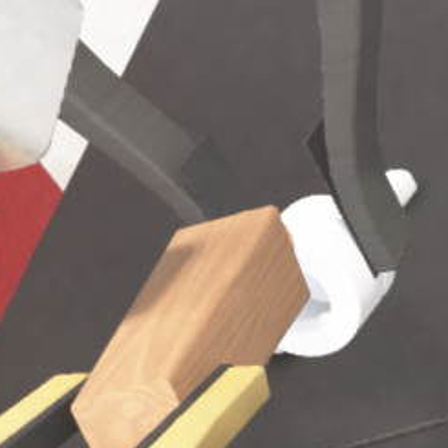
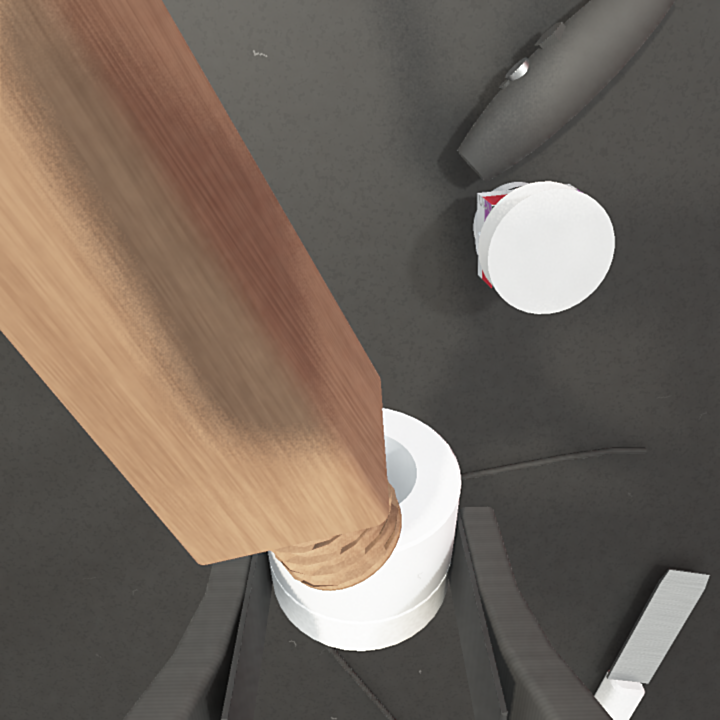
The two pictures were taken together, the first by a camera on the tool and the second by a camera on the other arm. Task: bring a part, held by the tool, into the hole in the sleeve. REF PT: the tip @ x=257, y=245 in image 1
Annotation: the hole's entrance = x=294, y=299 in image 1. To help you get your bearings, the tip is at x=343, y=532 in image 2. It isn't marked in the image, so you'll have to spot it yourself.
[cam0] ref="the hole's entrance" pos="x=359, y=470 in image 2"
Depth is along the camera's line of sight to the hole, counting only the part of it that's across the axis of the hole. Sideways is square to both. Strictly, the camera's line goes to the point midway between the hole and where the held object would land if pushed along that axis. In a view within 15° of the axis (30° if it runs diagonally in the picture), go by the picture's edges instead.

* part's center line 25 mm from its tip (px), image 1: x=234, y=282
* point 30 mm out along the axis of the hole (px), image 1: x=229, y=371
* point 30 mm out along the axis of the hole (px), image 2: x=357, y=297
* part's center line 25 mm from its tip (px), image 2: x=249, y=396
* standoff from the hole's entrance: 7.0 mm
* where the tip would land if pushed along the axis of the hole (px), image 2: x=344, y=567
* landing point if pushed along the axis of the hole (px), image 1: x=272, y=231
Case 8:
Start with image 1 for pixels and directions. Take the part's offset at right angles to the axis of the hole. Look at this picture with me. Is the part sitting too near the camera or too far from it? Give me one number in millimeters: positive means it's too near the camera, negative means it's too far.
+10.4 mm
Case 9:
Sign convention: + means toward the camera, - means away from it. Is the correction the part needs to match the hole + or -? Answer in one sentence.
The correction is -.
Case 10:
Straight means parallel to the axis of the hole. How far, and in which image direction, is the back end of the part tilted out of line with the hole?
5° to the right
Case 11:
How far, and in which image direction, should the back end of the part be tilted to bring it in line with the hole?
5° to the left
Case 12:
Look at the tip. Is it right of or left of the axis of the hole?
left
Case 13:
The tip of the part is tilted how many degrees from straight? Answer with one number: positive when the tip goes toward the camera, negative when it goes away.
-20°
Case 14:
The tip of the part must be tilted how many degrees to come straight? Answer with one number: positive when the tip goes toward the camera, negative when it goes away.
+20°
